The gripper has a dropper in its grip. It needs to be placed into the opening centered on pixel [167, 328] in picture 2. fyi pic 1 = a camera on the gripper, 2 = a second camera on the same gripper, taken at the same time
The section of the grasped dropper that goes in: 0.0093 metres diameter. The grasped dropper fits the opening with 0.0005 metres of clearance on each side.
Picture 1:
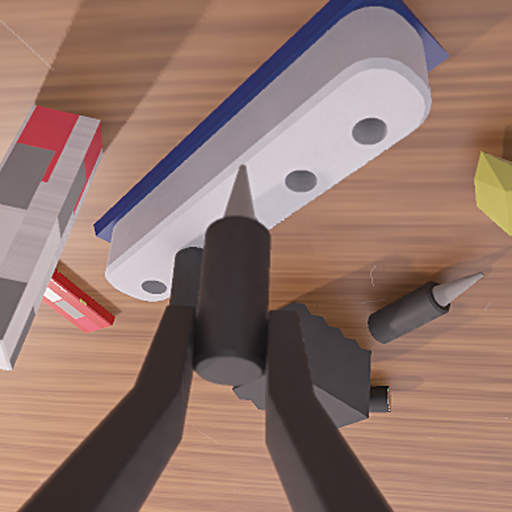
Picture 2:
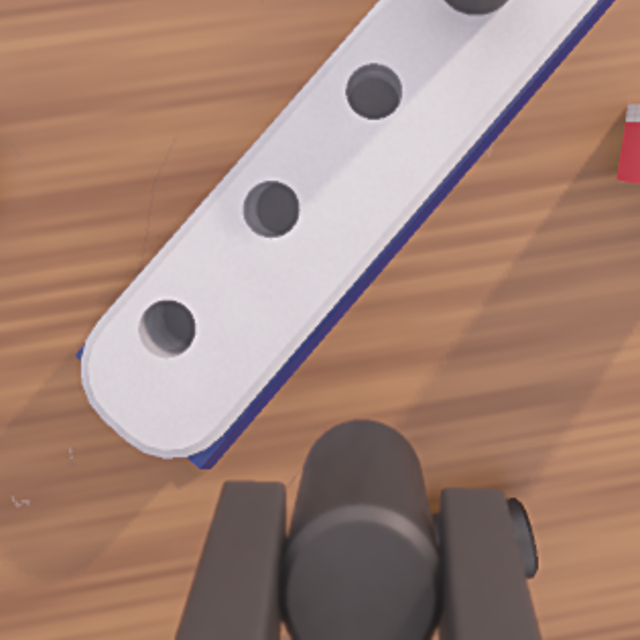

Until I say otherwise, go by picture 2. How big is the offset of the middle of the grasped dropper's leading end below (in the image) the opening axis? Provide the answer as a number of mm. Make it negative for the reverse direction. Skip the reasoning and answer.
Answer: 12
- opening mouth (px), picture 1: (369, 131)
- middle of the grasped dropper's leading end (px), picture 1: (242, 167)
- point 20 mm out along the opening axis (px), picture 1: (373, 184)
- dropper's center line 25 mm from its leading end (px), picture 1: (237, 247)
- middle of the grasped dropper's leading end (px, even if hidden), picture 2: (362, 436)
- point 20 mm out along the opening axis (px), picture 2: (140, 345)
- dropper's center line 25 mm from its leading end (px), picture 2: (362, 488)
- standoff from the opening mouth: 27 mm
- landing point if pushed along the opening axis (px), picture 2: (364, 399)
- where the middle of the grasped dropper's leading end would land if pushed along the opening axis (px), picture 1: (247, 92)
